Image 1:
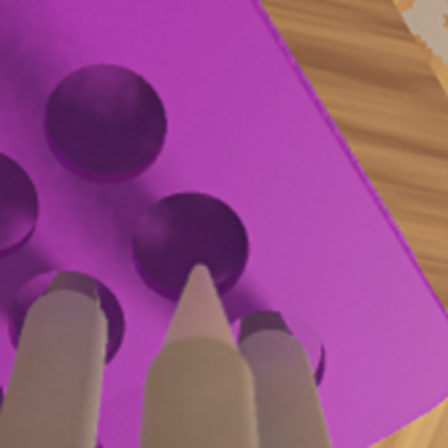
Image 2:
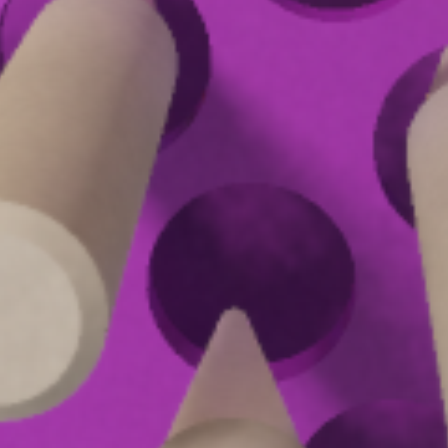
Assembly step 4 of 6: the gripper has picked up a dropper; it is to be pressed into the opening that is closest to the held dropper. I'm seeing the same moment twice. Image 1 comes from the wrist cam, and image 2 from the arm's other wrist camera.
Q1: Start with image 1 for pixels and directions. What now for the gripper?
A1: It's lined up and straight, so guide it straight in.

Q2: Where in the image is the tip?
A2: (200, 272)

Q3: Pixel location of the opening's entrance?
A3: (190, 248)

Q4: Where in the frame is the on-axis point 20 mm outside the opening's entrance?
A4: (194, 308)

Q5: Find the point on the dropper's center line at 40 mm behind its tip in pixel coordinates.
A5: (198, 428)

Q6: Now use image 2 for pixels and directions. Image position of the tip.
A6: (234, 322)

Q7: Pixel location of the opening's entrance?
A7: (251, 285)

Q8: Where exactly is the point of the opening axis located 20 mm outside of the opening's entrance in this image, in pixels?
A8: (243, 383)

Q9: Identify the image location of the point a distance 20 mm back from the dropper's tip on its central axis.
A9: (233, 431)

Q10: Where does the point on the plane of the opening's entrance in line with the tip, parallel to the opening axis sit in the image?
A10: (238, 284)

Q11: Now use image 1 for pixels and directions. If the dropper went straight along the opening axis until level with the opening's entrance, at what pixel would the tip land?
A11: (198, 249)

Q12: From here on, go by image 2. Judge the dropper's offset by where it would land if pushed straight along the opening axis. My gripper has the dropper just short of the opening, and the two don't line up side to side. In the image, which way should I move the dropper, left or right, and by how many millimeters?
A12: Right, 0.8 mm

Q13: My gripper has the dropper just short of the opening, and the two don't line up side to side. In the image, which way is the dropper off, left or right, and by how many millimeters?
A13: Left, 0.8 mm
